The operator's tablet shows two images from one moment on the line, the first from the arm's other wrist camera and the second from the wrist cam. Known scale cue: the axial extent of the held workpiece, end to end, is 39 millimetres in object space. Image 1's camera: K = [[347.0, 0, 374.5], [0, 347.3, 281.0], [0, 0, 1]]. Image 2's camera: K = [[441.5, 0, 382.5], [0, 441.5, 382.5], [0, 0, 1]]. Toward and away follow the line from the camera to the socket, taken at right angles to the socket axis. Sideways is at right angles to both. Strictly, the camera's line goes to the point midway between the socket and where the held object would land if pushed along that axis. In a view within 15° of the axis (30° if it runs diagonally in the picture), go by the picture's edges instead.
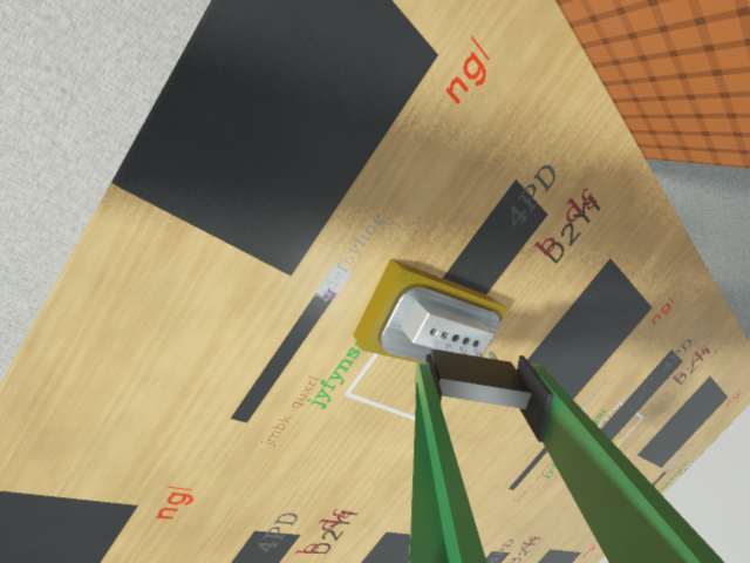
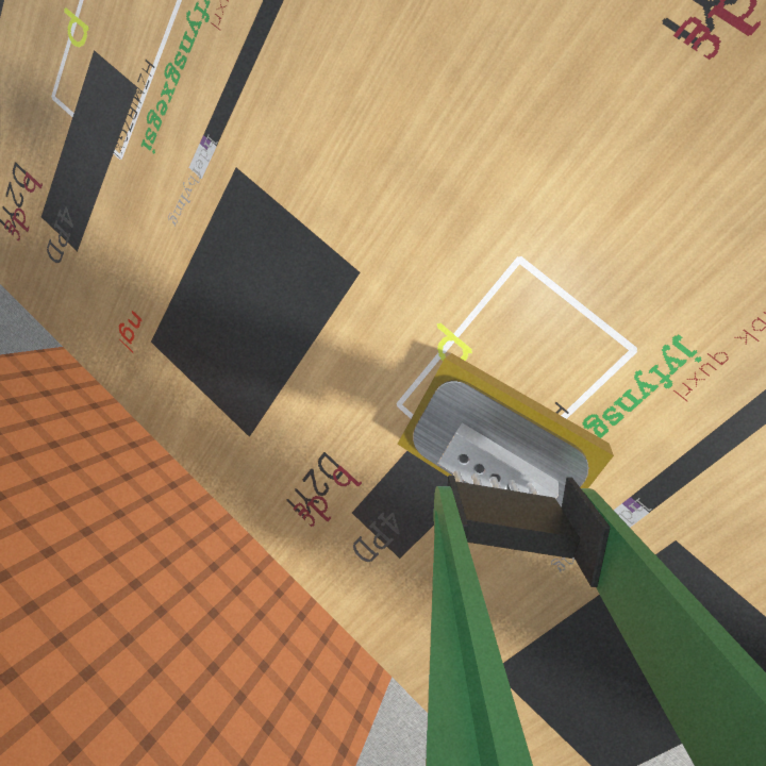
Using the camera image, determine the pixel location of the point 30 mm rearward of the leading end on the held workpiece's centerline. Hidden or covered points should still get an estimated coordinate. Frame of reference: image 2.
[512, 523]

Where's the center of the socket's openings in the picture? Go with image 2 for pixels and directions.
[495, 479]

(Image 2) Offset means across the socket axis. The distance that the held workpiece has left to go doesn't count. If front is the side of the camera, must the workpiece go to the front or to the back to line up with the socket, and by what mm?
To the back, 2.4 mm.

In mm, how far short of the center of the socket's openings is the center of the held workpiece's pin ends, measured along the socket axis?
6.5 mm

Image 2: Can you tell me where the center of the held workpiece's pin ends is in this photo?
[493, 479]

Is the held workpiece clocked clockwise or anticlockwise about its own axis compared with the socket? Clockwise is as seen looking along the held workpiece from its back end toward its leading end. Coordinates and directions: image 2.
Anticlockwise

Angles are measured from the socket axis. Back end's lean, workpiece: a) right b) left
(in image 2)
a

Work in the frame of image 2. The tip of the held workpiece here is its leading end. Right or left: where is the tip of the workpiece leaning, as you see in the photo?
left

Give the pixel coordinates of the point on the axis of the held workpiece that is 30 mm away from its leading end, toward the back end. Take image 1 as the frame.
[477, 381]

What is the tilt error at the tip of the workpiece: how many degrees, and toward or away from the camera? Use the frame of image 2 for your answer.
2.1° toward the camera

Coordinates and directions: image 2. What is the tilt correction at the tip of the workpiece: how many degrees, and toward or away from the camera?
2.1° away from the camera

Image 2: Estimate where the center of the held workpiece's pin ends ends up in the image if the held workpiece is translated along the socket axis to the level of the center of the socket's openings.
[495, 473]

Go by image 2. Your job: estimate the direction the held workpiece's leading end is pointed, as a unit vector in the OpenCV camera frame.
[0.00, -0.32, 0.95]

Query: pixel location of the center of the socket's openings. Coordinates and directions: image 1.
[455, 338]

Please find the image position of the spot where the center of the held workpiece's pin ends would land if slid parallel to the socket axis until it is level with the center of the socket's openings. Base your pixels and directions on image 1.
[455, 341]

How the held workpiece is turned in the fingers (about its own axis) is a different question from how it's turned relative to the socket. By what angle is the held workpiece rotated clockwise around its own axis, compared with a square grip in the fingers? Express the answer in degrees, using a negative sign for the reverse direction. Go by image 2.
9.6

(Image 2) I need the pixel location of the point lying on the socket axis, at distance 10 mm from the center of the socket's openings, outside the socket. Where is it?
[492, 488]

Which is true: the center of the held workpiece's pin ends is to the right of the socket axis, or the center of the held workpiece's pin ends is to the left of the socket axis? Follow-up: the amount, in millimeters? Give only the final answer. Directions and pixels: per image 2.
Left, 0.7 mm

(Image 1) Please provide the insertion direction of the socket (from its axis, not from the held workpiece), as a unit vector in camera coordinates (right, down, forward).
[-0.34, -0.39, 0.85]

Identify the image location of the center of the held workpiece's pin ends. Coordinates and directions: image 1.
[462, 348]
